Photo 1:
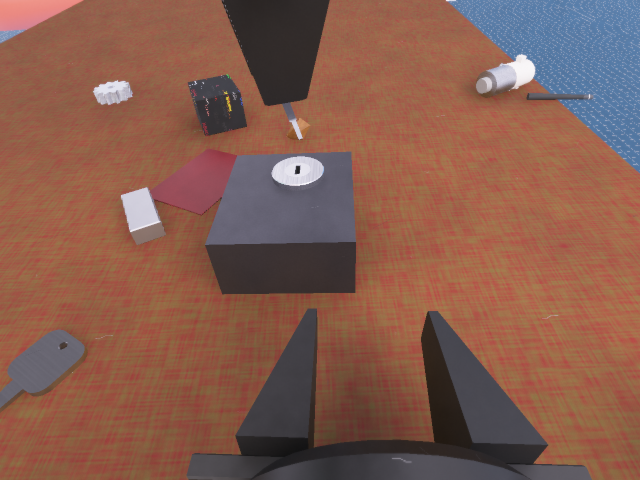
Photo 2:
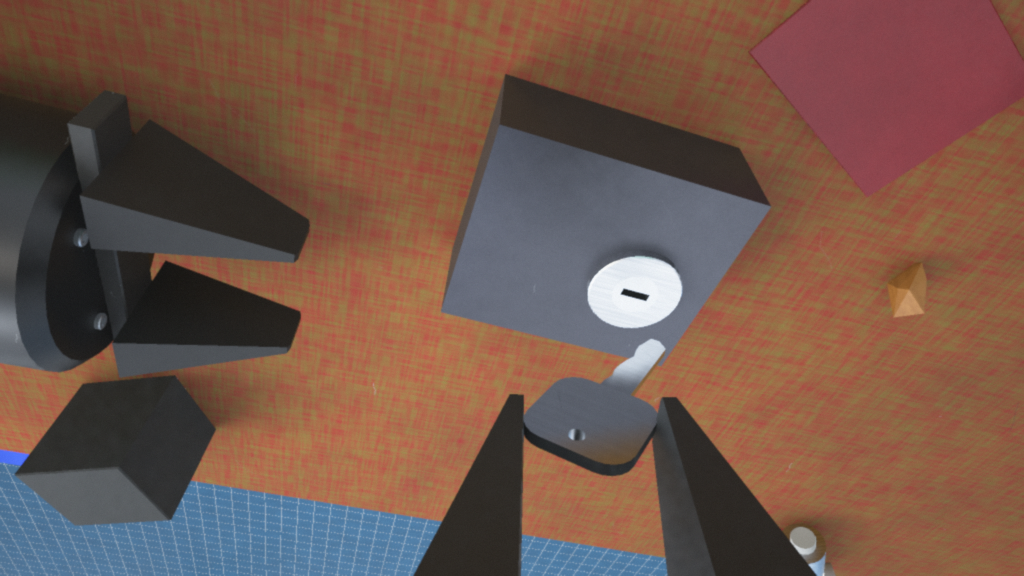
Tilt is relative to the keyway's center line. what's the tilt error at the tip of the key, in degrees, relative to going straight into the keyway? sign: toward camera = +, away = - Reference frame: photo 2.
-24°
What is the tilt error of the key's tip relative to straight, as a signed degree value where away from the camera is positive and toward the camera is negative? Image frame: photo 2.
+24°
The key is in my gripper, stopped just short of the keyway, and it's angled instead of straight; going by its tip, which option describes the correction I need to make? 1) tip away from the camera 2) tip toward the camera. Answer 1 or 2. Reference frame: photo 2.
2
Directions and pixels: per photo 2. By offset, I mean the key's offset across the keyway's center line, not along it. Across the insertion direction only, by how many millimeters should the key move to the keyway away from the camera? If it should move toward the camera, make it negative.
-5 mm
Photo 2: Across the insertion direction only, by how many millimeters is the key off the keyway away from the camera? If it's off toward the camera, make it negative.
+5 mm
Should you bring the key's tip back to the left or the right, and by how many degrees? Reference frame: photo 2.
The left, 24°
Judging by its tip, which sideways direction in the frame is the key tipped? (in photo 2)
Right
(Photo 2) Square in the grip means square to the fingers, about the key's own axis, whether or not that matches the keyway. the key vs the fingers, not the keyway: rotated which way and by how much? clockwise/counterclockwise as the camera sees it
clockwise, 4°
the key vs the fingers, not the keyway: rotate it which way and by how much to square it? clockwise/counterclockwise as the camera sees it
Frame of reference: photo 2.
counterclockwise, 4°
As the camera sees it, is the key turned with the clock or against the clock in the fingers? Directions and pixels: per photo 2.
with
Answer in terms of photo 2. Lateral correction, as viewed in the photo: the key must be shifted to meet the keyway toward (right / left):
Left
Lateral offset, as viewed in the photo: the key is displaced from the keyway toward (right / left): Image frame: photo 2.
Right
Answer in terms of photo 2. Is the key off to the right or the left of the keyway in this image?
The right
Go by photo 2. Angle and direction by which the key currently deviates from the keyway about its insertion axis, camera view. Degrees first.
18° counterclockwise
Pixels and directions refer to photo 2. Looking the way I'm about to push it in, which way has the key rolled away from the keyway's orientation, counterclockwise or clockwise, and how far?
Counterclockwise, 18°.
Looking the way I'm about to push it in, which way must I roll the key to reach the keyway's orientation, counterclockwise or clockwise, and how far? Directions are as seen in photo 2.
Clockwise, 18°.
